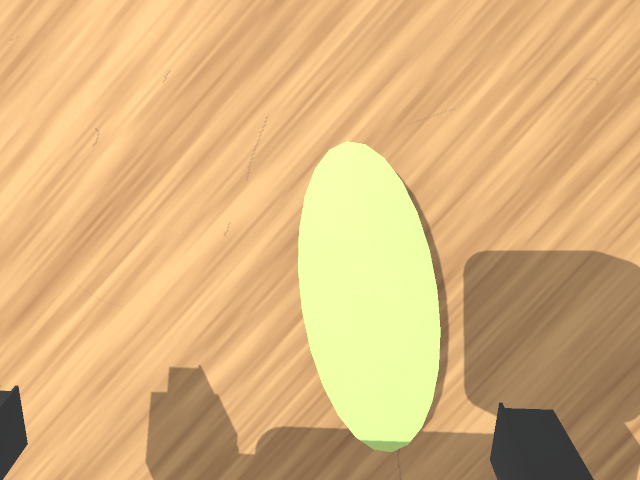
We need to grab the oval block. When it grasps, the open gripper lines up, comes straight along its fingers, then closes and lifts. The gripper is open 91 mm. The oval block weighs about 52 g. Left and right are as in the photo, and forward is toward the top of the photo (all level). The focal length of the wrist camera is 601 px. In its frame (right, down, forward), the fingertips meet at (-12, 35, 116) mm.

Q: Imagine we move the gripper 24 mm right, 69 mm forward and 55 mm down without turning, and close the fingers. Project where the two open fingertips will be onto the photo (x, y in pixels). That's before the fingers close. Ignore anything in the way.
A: (197, 92) and (529, 104)

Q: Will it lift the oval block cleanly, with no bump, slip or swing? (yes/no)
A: no

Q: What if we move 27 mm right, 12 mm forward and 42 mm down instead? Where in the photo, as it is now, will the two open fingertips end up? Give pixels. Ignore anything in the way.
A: (205, 307) and (553, 319)

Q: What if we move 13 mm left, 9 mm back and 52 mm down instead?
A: (68, 374) and (391, 385)
